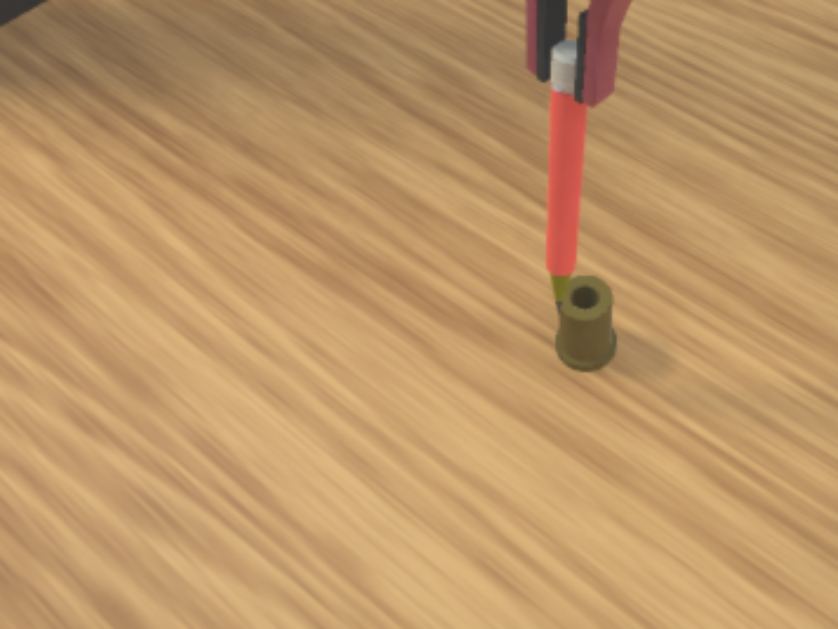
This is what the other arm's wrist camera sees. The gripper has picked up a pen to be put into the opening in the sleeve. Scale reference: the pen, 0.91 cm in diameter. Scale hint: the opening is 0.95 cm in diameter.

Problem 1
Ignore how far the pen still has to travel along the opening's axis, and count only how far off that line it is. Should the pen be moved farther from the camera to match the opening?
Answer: Yes

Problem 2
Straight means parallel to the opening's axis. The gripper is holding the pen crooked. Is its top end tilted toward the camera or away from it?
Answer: away

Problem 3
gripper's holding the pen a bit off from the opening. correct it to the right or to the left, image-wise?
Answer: to the right

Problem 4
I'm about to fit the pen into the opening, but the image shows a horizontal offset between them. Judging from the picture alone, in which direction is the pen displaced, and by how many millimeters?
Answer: Left, 9 mm.

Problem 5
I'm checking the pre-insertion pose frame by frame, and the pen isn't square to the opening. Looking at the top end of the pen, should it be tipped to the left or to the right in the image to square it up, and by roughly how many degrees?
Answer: To the left, about 4°
